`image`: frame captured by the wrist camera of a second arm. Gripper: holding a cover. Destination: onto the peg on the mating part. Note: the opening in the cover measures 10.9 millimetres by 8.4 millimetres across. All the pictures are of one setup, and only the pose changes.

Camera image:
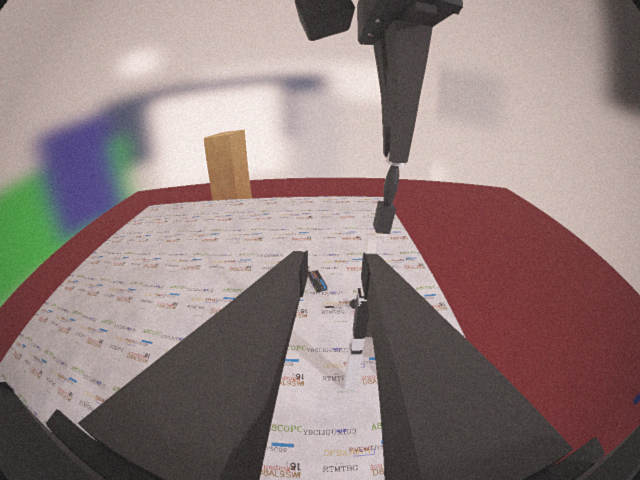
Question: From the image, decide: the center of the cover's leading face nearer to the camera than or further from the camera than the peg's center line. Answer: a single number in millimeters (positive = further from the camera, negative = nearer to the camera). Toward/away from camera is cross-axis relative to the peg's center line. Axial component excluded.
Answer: 5.3
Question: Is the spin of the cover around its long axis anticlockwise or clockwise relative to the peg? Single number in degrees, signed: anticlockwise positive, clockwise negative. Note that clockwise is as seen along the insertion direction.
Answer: 0
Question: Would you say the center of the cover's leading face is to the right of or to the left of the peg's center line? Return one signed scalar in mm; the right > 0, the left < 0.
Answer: 7.6
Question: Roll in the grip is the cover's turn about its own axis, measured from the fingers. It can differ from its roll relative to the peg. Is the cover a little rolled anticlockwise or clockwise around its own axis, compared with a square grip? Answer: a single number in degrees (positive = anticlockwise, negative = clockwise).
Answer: 1
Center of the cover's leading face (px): (381, 229)
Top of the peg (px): (371, 236)
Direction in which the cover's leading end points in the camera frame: [-0.09, 0.85, 0.51]
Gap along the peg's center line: 5.6 mm

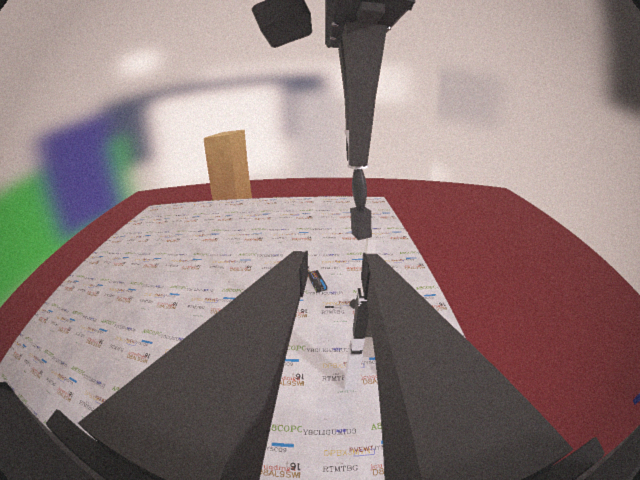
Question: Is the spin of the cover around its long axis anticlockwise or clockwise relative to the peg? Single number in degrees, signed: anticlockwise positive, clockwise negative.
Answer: 16
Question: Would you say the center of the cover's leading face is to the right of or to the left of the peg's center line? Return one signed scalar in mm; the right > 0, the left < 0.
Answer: -9.0
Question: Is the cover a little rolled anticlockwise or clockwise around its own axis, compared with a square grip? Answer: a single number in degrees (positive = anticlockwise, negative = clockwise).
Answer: 16
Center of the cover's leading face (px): (361, 235)
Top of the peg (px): (371, 236)
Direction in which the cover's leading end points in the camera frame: [0.10, 0.89, 0.44]
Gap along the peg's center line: 1.5 mm

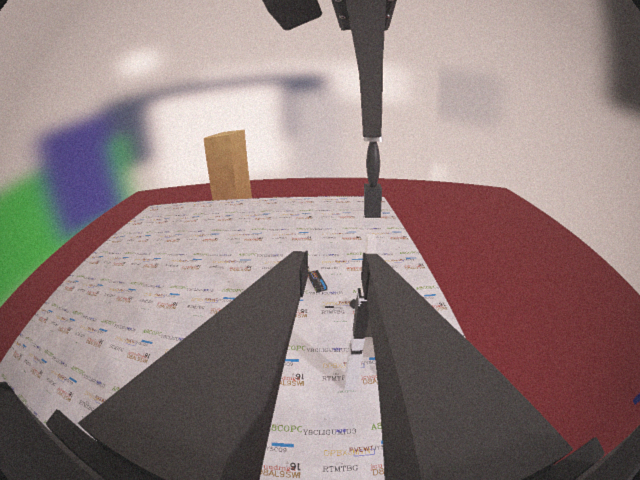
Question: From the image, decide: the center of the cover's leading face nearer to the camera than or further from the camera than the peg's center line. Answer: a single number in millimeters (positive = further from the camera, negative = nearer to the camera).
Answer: -4.4
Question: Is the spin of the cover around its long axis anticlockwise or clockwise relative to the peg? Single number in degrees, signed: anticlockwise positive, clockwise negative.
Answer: -6
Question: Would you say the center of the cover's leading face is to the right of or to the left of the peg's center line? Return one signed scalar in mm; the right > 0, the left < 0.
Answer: -1.5
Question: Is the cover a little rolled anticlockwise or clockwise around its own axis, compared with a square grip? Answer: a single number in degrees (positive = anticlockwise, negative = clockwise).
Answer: 3
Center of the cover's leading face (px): (372, 214)
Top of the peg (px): (371, 236)
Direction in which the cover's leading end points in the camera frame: [0.05, 0.88, 0.47]
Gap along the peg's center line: 23.5 mm
